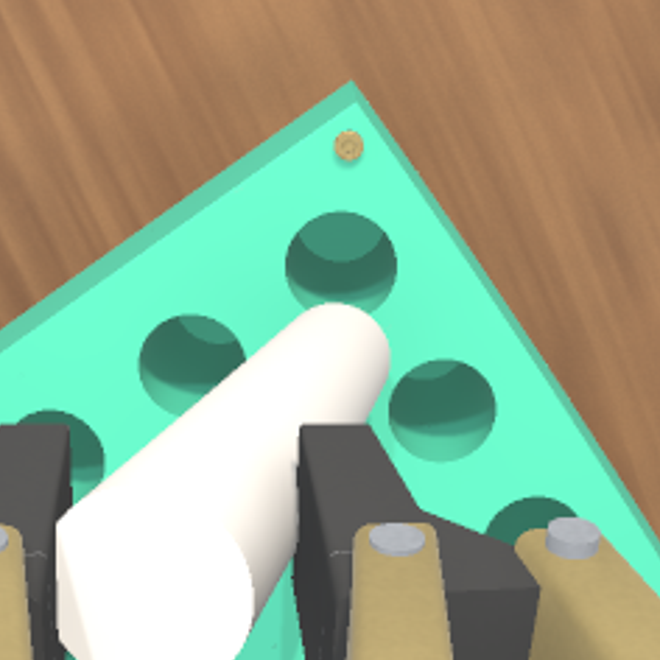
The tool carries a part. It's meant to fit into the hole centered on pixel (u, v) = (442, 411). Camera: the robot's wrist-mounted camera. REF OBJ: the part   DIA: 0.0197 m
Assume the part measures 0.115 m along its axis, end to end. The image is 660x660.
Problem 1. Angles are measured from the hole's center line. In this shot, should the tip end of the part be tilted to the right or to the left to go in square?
It should be tilted to the left.
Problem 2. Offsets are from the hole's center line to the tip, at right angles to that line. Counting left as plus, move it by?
-18 mm
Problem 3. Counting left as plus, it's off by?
18 mm
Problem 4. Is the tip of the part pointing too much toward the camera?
No
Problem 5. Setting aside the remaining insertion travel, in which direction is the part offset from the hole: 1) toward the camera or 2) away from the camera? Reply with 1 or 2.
1
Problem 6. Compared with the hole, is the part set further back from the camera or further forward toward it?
Further forward
